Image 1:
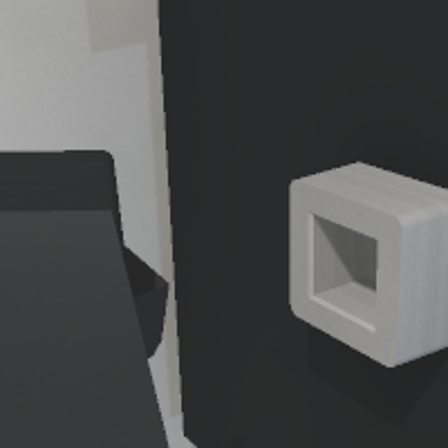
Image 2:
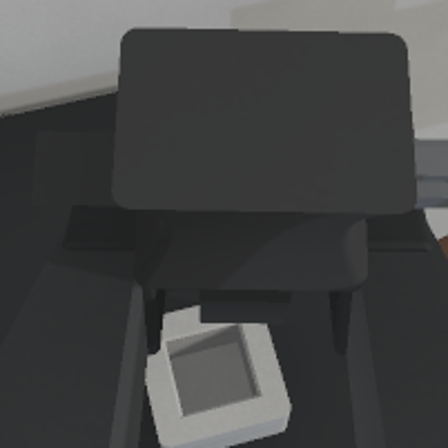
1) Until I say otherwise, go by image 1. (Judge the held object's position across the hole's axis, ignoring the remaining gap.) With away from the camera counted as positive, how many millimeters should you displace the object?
1.7 mm

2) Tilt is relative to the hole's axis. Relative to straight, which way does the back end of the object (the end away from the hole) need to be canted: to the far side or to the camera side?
Far side

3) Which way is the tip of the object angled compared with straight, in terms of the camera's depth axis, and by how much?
Away from the camera, 5.3°

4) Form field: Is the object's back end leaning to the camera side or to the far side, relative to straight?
The back end leans 5.3° to the camera side.

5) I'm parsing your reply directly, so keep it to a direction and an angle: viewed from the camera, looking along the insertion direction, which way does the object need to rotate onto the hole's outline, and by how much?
counterclockwise 15.3°

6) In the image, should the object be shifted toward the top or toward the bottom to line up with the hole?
Toward the bottom

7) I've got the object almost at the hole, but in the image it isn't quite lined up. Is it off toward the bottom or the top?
top

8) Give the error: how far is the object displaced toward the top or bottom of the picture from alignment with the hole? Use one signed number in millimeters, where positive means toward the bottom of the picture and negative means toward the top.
-5.0 mm

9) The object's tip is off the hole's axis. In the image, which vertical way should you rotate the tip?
Down

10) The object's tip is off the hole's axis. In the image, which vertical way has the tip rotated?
Up

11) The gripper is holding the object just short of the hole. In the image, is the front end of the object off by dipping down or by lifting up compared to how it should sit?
up
